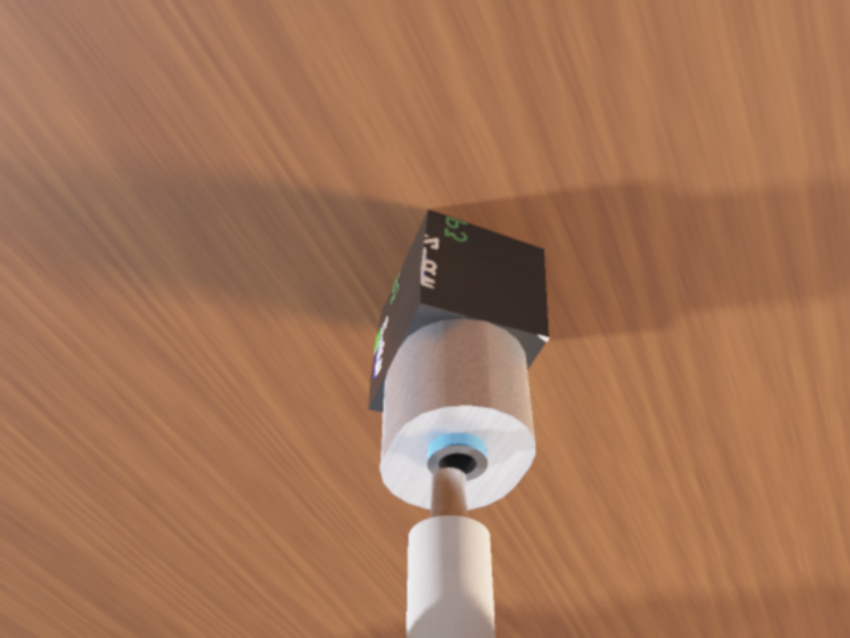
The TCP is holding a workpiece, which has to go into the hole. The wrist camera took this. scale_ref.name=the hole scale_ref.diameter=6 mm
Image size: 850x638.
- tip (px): [448, 474]
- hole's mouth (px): [457, 464]
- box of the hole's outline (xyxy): [438, 452, 476, 475]
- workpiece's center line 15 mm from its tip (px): [449, 563]
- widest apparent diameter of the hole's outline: 38 px
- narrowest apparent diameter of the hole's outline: 23 px
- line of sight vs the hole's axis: 54 degrees
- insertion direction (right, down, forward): [0.00, -0.70, 0.72]
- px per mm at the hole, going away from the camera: 3.9
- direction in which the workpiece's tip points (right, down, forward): [0.00, -0.70, 0.72]
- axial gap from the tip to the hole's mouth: 2.3 mm
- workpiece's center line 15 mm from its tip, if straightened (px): [449, 563]
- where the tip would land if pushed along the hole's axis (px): [447, 461]

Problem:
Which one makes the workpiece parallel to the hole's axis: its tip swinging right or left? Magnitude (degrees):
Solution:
0 degrees

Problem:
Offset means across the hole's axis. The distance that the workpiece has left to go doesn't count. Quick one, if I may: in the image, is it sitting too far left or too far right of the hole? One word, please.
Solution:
left

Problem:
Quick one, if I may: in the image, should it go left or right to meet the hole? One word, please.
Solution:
right

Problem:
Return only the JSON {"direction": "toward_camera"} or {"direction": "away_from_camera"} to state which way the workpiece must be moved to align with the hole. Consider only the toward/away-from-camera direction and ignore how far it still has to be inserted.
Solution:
{"direction": "away_from_camera"}

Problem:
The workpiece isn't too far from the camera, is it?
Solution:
No, it isn't.
